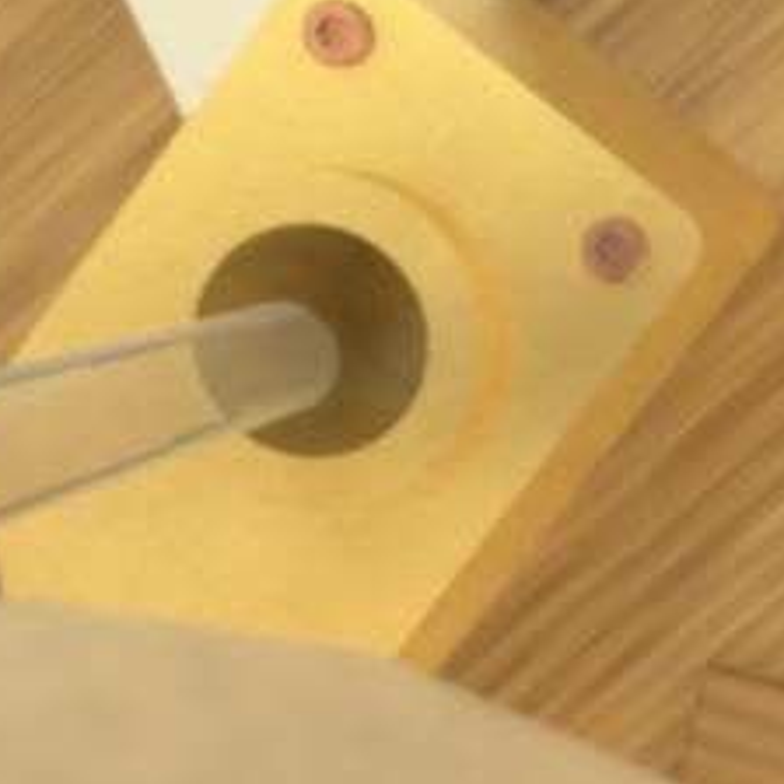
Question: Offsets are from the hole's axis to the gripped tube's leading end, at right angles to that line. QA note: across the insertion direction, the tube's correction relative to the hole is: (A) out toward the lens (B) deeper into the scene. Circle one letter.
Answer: A

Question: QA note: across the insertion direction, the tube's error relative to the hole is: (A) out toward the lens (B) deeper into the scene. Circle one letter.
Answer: B
